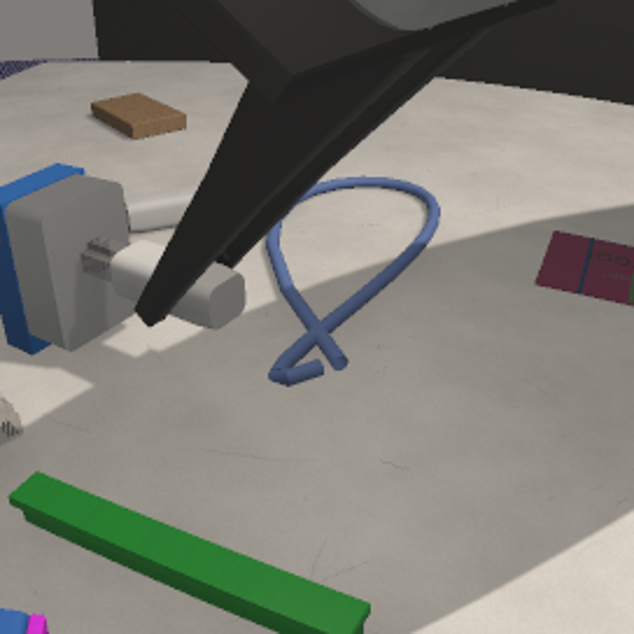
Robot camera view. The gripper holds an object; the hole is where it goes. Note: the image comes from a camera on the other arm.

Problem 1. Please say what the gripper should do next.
Shift the object 1.9 mm away from the camera. Then push it straight in.
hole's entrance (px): (95, 256)
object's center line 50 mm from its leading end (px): (221, 299)
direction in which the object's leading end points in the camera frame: [-0.77, -0.36, 0.52]
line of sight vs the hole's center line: 45 degrees
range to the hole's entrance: 25.7 cm
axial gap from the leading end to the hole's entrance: 2.0 mm
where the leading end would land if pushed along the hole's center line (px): (92, 254)
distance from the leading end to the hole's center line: 1.9 mm
